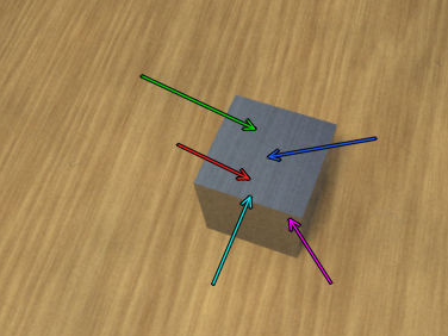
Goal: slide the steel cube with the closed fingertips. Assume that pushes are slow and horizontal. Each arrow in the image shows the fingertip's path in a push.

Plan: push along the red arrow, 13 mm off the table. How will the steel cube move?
It slides along with almost no turn.
